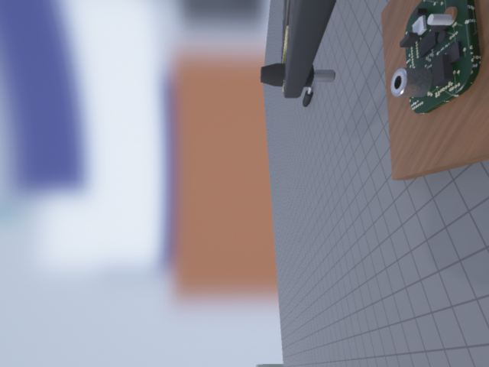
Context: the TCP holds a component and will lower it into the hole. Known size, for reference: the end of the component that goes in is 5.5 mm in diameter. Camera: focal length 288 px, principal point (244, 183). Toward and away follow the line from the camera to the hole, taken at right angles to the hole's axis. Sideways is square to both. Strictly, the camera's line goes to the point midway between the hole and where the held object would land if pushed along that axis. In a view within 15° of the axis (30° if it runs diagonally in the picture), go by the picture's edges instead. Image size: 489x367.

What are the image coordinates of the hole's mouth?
(397, 82)
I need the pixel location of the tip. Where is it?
(334, 76)
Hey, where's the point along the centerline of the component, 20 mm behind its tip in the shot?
(292, 75)
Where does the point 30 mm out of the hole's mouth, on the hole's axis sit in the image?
(334, 81)
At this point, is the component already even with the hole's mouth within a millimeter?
no
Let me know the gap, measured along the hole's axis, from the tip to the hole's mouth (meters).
0.0290
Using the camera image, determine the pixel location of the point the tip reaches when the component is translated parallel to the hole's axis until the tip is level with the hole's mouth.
(394, 77)
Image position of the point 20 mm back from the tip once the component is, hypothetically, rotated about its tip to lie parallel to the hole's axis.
(292, 75)
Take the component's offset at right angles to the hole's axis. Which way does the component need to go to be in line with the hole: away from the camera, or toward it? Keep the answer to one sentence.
It needs to go toward the camera.
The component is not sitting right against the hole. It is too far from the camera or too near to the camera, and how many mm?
Too far from the camera, by 4.3 mm.
